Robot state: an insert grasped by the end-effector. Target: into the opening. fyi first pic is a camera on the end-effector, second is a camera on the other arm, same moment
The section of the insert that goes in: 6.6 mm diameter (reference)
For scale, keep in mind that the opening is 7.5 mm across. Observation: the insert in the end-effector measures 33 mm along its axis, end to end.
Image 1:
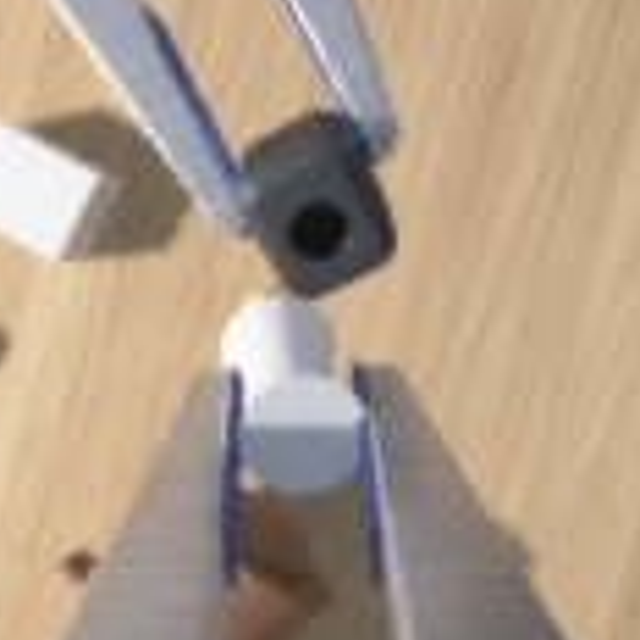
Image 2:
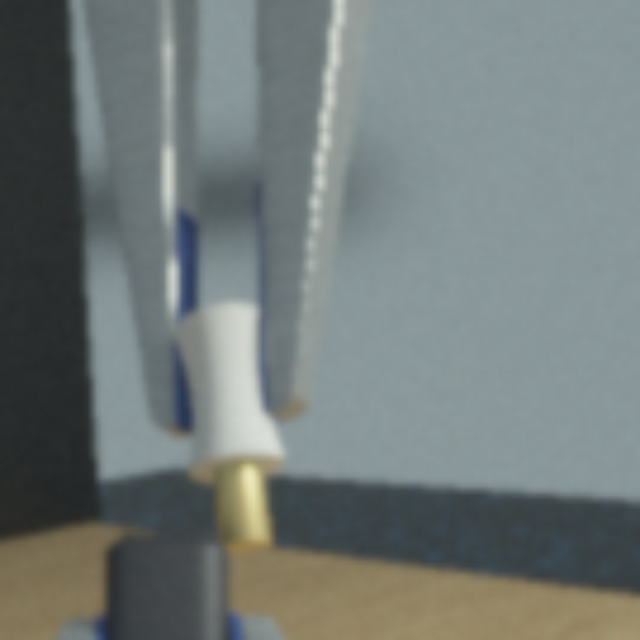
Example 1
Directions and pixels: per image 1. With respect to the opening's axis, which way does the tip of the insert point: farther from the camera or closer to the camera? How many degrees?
Farther, 1°
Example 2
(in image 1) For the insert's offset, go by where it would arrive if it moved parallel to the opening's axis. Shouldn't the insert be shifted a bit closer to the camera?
Yes
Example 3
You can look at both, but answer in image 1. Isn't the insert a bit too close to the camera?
No
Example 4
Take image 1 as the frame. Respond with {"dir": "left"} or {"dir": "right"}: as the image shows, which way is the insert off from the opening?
{"dir": "left"}
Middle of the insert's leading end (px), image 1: (269, 310)
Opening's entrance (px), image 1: (319, 232)
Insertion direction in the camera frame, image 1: [0.07, -0.39, 0.92]
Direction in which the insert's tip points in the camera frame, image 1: [-0.04, -0.38, 0.92]
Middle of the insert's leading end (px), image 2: (245, 546)
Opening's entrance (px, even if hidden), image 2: (169, 544)
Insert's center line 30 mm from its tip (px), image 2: (222, 345)
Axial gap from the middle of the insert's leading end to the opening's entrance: 0.8 mm
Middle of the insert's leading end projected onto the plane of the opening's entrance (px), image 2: (246, 552)
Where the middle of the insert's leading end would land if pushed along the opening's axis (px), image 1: (269, 308)
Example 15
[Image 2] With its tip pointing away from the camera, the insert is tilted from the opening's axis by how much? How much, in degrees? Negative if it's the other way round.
-2
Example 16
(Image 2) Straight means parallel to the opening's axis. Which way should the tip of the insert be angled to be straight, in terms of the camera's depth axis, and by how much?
Away from the camera, 2°
